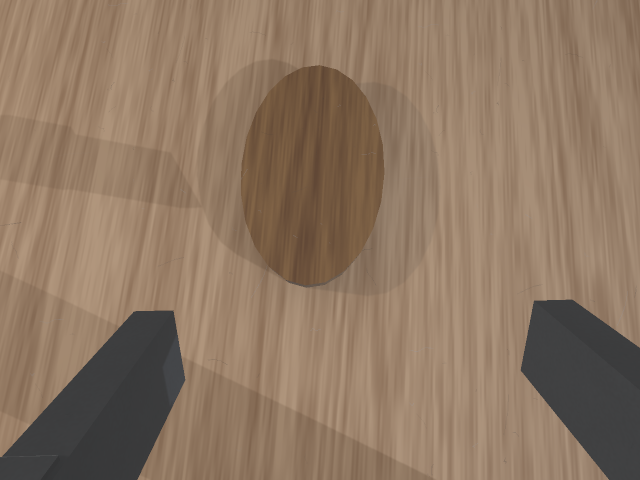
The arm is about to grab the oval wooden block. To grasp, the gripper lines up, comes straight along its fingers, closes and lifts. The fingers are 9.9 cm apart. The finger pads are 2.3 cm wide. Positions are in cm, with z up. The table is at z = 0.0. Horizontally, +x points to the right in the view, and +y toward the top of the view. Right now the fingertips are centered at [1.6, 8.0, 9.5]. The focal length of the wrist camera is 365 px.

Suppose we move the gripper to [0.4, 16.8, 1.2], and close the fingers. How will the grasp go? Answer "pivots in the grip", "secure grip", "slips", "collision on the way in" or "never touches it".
secure grip

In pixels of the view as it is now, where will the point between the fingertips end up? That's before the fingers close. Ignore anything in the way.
[315, 164]

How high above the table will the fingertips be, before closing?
1.2 cm

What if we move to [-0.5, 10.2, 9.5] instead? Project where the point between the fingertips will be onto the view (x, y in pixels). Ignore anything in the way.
[282, 265]

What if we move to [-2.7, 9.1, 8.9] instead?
[211, 303]

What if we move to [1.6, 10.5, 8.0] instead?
[348, 262]

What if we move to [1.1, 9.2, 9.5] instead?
[336, 299]

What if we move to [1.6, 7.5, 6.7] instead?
[346, 350]

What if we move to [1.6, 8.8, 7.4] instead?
[347, 310]

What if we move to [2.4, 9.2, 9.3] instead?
[378, 296]
